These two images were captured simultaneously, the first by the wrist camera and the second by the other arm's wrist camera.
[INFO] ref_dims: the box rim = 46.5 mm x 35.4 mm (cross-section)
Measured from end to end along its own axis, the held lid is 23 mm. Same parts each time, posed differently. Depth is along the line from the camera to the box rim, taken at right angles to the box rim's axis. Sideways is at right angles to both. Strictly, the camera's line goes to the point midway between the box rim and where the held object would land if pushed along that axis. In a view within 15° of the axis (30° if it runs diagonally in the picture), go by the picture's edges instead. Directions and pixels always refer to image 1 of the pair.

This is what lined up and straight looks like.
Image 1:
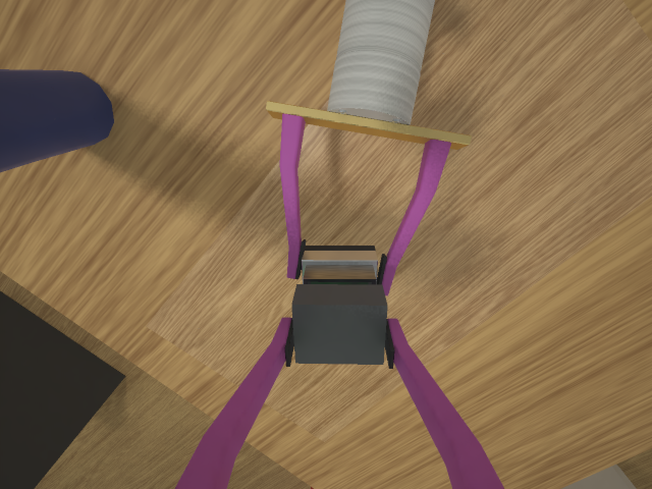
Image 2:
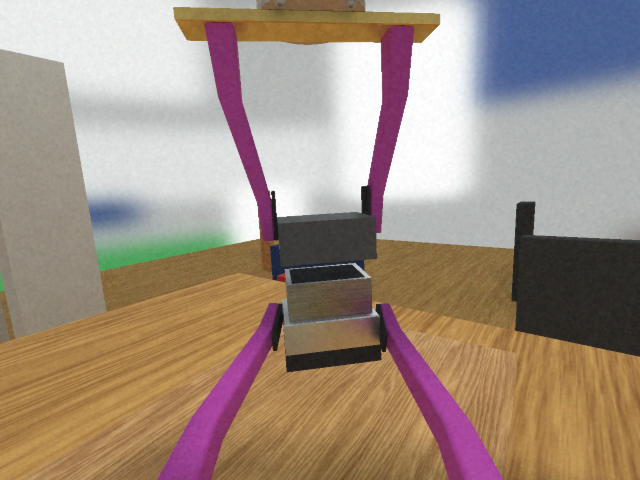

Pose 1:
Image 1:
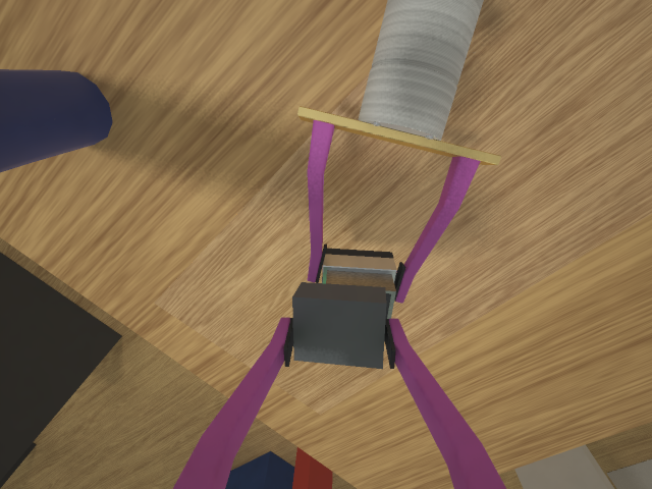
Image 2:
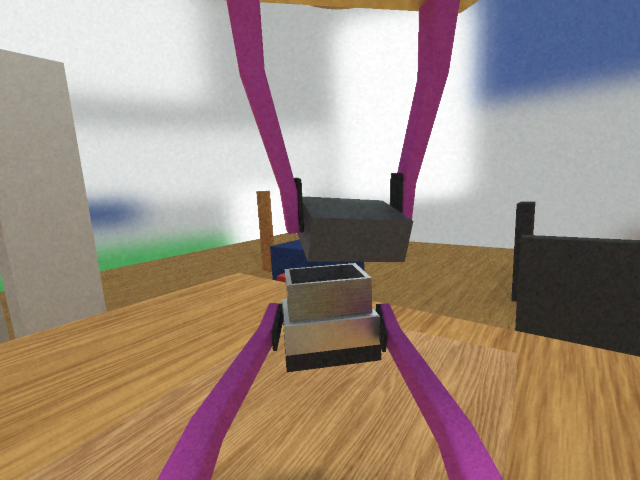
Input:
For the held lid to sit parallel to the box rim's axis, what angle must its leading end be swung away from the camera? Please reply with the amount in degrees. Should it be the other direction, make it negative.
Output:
-13
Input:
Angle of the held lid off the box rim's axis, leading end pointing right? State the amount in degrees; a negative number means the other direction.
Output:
+5
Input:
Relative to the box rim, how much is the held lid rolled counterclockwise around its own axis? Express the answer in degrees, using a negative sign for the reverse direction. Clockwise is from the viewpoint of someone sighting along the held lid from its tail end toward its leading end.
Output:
+4
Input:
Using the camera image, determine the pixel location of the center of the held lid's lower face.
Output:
x=342, y=314

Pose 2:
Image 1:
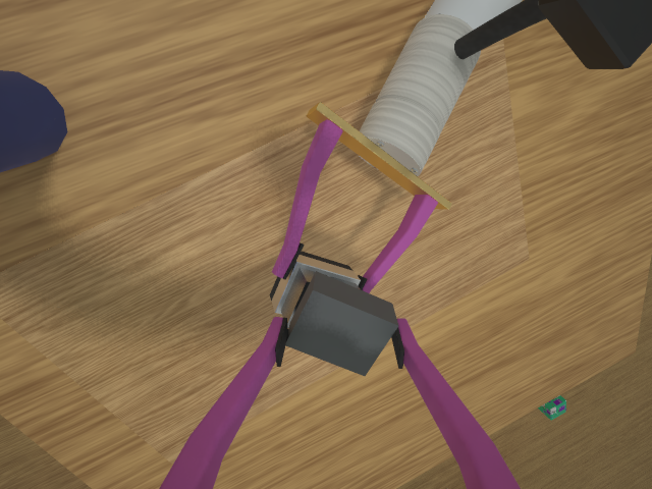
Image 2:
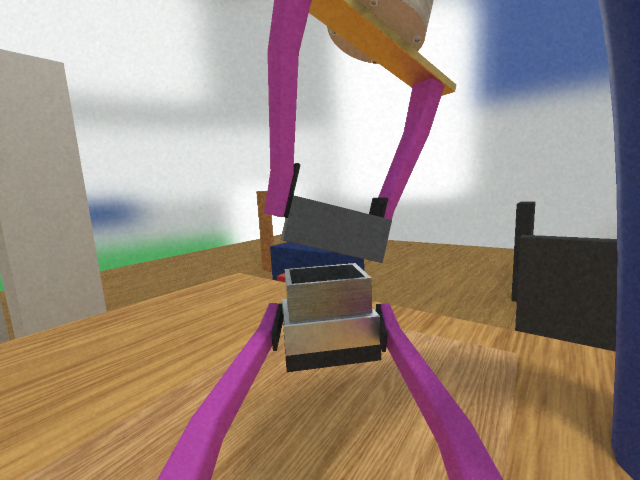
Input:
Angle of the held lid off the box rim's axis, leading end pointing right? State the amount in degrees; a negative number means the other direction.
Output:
+17
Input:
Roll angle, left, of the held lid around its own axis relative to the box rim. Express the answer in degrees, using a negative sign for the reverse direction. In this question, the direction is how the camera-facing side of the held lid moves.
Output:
0
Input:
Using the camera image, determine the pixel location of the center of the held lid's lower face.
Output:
x=340, y=312

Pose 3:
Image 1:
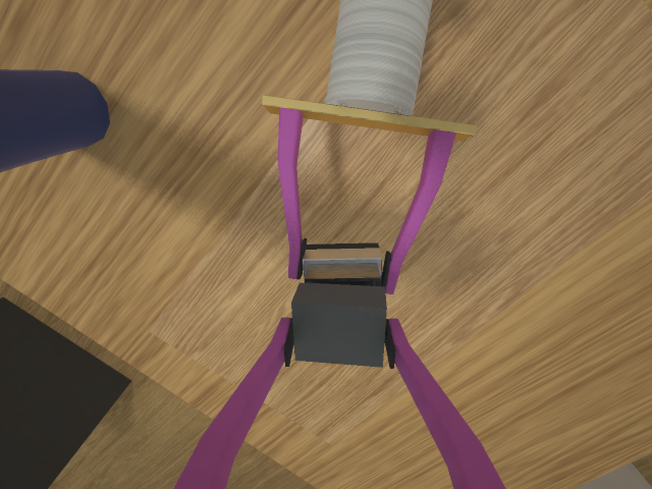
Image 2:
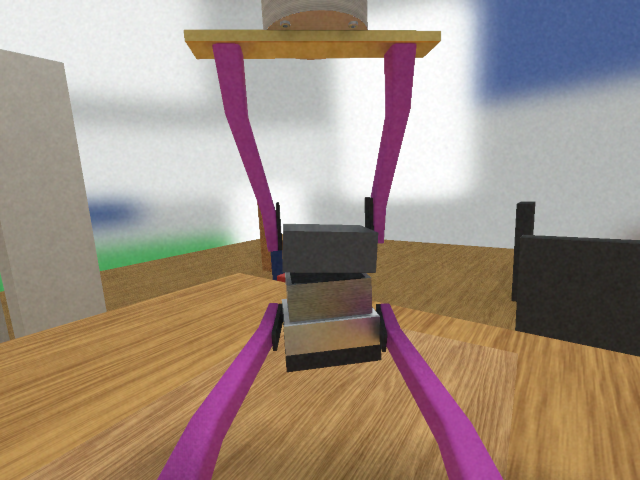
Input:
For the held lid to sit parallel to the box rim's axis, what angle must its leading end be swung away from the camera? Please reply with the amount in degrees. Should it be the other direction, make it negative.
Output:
+1
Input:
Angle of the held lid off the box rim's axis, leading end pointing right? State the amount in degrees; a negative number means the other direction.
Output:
+5
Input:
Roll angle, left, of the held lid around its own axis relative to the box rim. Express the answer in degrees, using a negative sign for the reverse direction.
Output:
-1
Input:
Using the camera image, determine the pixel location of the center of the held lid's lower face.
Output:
x=341, y=312

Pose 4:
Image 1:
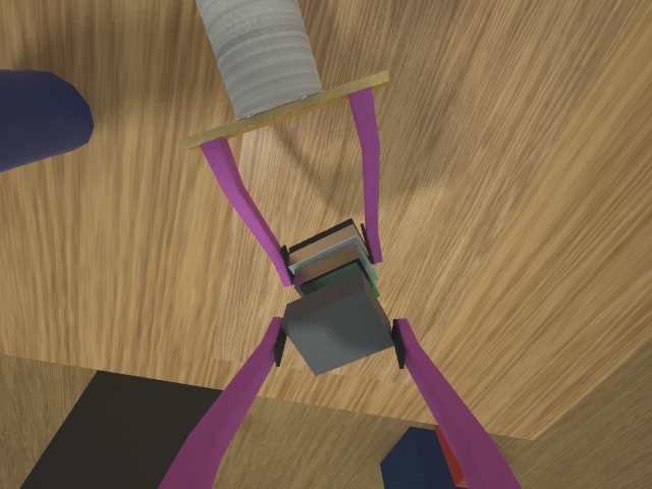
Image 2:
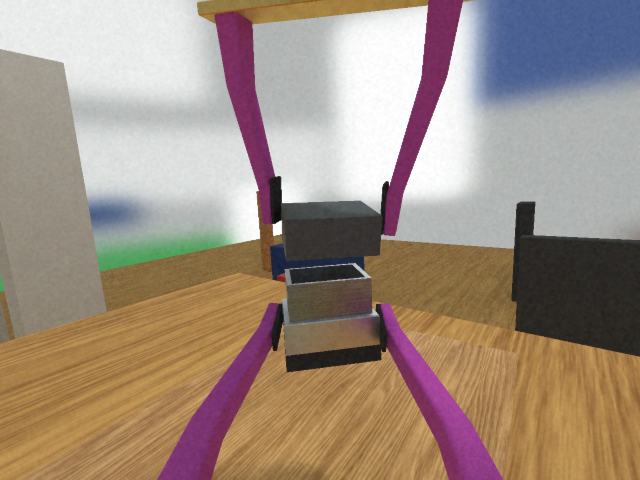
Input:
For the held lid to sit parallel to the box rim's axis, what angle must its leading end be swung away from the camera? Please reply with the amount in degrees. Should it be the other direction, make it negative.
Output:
-9
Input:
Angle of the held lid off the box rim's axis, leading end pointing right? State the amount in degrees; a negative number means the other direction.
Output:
+5
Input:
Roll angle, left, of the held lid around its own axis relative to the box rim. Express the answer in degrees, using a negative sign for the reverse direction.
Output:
+1
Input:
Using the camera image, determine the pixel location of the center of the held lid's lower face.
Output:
x=338, y=312
